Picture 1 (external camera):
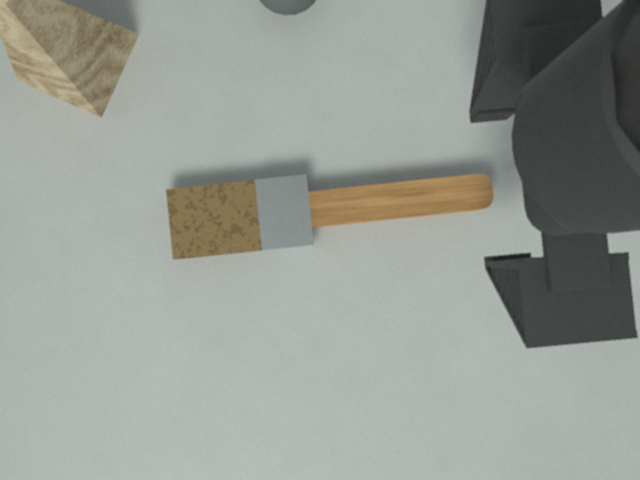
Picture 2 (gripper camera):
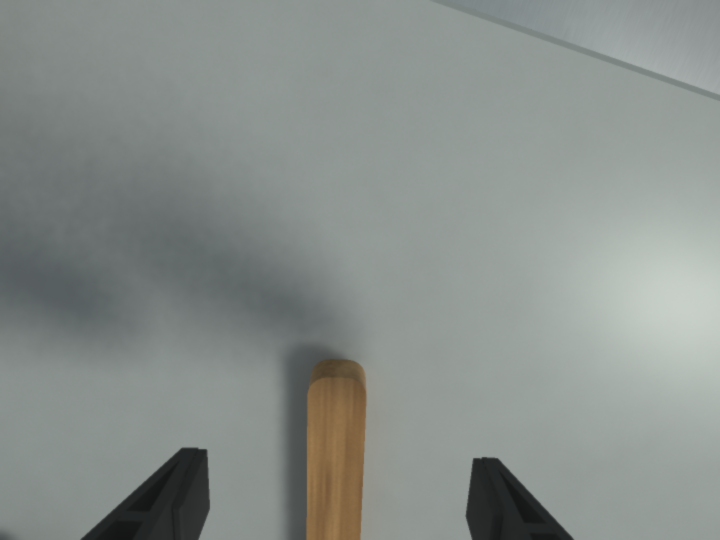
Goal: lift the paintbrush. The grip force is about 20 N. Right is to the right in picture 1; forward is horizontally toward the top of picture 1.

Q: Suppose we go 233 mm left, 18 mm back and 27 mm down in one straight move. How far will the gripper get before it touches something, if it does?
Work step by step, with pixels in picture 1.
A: Path of the gripper's tip: (495, 188) to (7, 231)
Height above the table: 49 mm to 21 mm
Nothing is in the way.
Answer: All the way
